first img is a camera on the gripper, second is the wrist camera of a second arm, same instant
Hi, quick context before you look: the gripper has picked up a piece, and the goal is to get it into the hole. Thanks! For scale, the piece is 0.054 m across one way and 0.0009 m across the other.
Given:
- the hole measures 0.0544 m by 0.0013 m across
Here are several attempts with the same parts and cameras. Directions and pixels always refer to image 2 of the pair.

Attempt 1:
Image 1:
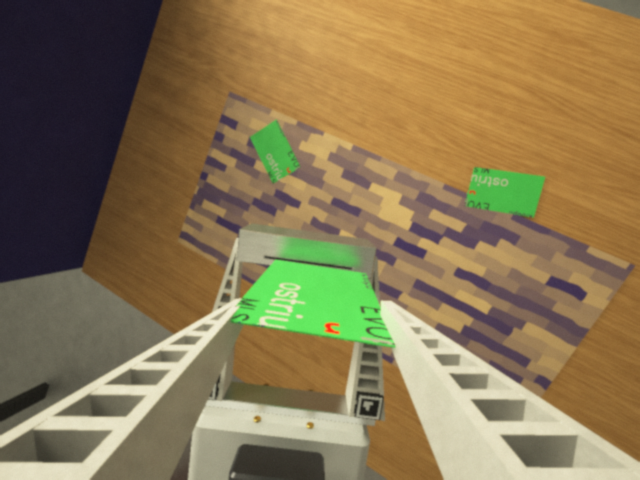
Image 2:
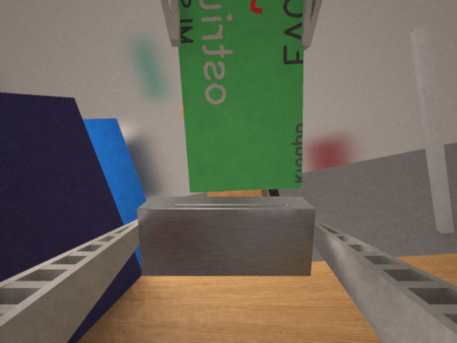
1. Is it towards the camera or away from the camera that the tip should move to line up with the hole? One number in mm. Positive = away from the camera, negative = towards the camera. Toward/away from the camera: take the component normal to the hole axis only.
-0.6

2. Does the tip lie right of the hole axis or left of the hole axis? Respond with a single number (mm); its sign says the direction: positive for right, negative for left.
7.3

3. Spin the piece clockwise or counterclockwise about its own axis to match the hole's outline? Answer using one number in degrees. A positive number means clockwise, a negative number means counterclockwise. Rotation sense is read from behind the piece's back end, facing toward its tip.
0

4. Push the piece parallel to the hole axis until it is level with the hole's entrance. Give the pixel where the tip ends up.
(245, 204)

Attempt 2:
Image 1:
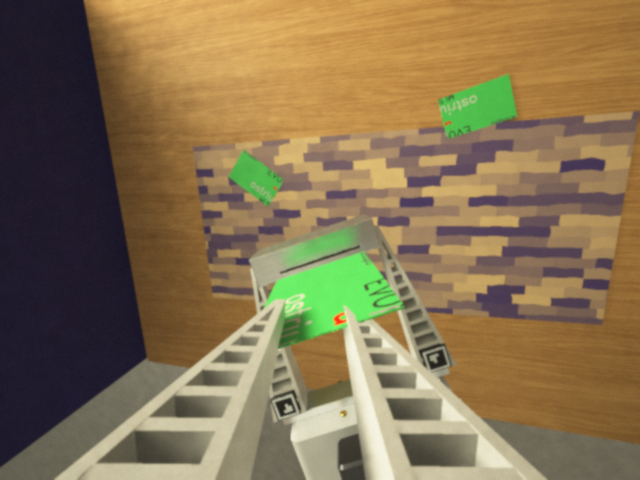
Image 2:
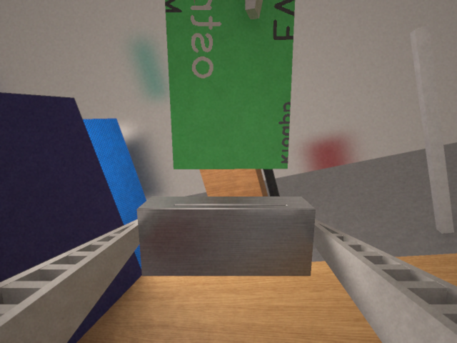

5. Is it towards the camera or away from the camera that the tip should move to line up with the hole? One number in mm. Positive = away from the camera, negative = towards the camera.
0.1

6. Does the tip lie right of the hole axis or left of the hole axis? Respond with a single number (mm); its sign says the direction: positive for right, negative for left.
0.0

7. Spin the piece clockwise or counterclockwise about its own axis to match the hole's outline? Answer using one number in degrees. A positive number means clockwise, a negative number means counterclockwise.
0

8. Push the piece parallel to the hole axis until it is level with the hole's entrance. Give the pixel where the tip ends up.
(230, 205)

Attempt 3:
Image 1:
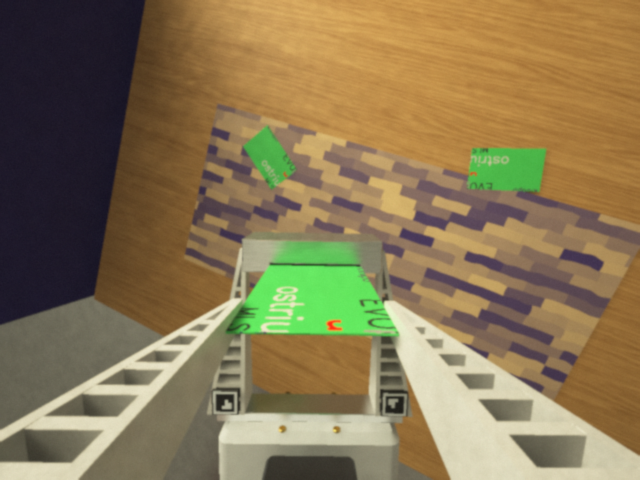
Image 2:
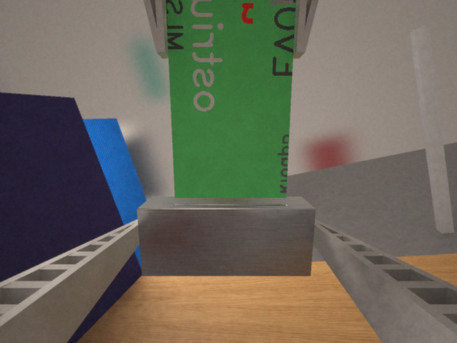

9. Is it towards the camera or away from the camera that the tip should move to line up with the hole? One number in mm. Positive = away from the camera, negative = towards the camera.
0.0

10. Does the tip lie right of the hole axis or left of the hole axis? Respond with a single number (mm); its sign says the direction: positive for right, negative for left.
0.0

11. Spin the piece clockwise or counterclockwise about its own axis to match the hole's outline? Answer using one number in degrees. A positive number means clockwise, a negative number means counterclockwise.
0

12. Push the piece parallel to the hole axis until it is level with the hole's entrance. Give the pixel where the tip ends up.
(230, 204)

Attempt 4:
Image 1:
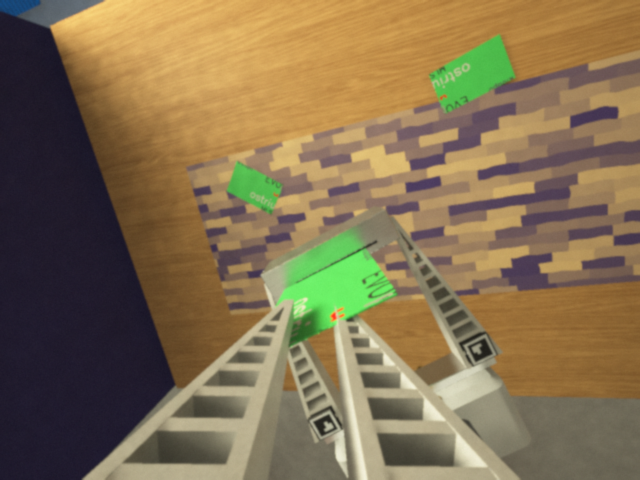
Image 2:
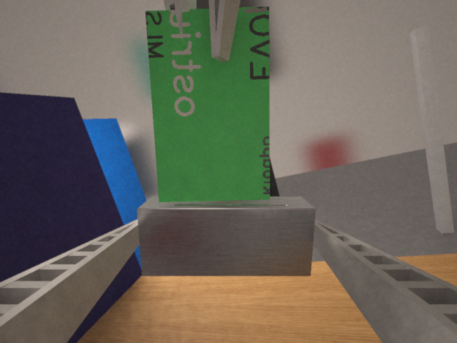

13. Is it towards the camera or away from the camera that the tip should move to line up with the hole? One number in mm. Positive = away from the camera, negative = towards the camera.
-0.3

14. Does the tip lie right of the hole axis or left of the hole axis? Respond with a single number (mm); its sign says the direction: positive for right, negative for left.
-7.9

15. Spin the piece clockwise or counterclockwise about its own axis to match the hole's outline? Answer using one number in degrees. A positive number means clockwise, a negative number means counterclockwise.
-1

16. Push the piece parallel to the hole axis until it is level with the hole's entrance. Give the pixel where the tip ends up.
(214, 204)
